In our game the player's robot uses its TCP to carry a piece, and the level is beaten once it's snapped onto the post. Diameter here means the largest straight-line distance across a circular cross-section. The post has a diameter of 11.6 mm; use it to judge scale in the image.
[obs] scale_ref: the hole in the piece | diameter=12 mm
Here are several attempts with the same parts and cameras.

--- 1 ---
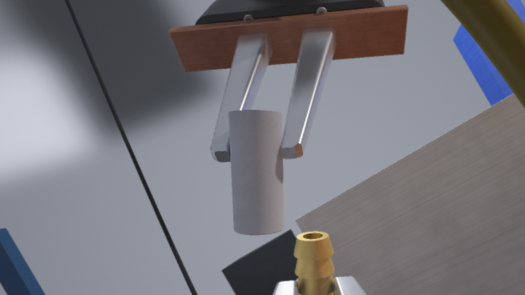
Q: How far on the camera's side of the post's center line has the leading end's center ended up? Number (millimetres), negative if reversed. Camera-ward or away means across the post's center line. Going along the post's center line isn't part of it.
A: -10
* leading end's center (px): [259, 229]
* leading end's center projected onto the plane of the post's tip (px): [259, 230]
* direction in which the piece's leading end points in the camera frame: [0.00, 0.99, 0.16]

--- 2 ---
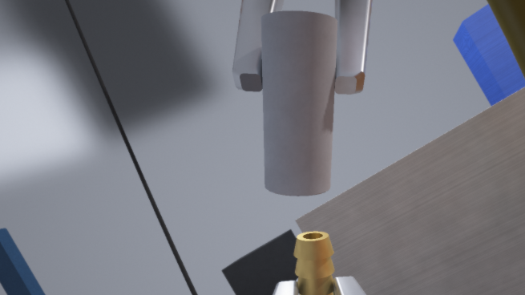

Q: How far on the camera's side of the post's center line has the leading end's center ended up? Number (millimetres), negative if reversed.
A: 12
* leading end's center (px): [297, 187]
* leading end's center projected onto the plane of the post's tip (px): [302, 251]
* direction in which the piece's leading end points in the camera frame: [-0.03, 0.95, 0.31]

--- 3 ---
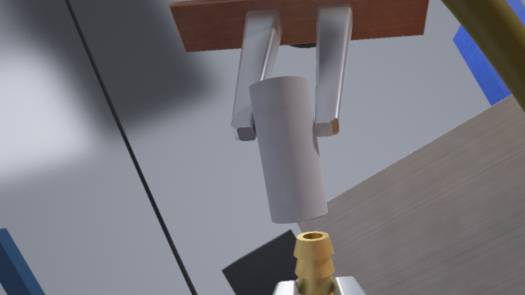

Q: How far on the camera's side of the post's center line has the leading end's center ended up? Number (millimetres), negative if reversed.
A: 3
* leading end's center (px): [300, 217]
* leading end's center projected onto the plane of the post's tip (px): [301, 239]
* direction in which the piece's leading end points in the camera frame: [0.15, 0.98, 0.13]

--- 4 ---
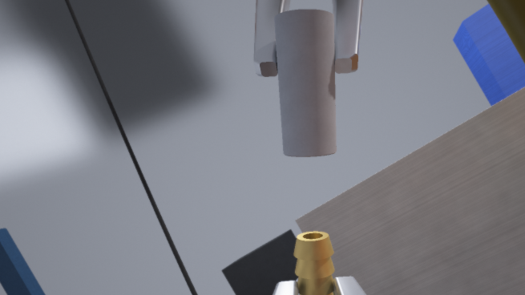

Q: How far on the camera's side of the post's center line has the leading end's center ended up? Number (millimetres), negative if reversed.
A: -6
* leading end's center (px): [309, 153]
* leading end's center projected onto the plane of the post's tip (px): [314, 229]
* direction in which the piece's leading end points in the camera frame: [0.04, 0.96, 0.29]

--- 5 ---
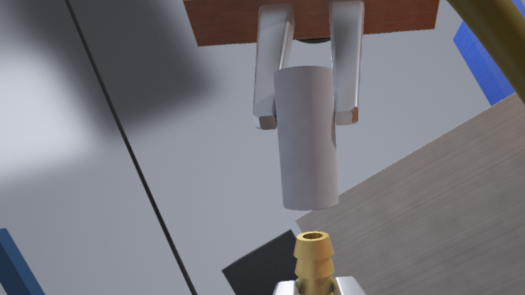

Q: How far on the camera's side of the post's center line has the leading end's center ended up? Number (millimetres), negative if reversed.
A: 0
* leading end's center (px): [310, 204]
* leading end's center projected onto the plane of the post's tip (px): [312, 235]
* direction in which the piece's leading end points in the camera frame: [0.05, 0.98, 0.20]

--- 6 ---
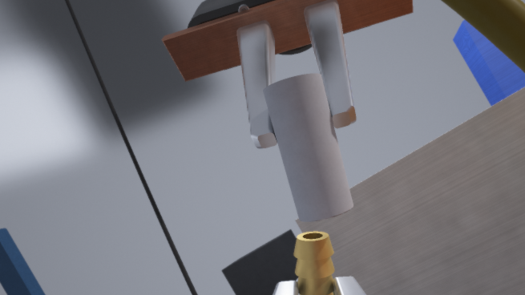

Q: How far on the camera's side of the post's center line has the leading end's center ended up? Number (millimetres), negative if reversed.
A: 2
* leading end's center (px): [326, 212]
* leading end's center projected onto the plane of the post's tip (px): [327, 237]
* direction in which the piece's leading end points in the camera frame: [0.26, 0.95, 0.17]

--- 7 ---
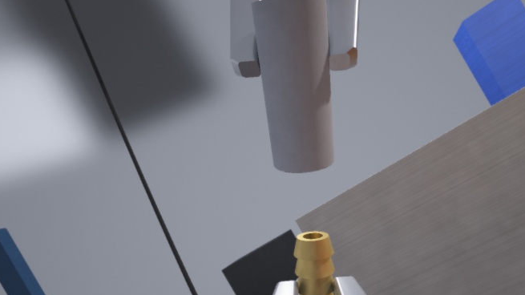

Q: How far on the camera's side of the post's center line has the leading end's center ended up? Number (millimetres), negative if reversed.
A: 6
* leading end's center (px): [304, 162]
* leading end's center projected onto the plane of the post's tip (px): [309, 242]
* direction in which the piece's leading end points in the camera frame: [0.07, 0.90, 0.44]
